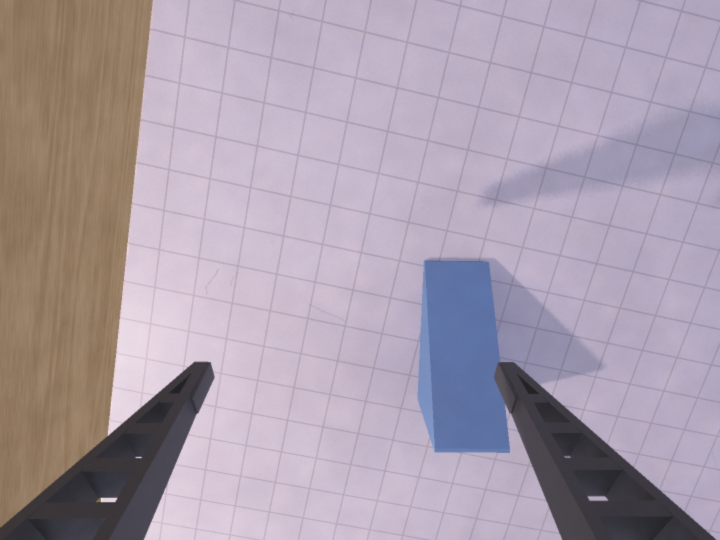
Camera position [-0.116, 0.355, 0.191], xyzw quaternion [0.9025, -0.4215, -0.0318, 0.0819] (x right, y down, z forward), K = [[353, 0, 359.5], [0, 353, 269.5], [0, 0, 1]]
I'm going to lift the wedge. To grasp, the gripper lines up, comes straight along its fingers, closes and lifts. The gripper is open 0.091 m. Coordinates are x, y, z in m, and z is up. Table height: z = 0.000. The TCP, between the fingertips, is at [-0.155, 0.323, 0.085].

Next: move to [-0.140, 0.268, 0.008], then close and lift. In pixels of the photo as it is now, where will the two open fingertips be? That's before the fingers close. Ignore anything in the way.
[367, 345] and [532, 346]

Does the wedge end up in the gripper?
Yes

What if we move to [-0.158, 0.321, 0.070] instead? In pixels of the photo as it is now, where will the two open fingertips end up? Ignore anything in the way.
[229, 360] and [478, 360]

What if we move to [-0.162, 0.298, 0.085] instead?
[262, 429] and [534, 428]

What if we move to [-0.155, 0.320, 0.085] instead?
[219, 374] and [501, 374]

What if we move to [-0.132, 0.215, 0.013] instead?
[450, 397] and [613, 397]

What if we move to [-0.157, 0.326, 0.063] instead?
[225, 341] and [464, 342]

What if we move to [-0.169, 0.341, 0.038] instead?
[202, 319] and [404, 320]

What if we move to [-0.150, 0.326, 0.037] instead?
[256, 309] and [457, 310]

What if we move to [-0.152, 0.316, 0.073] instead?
[246, 357] and [502, 358]
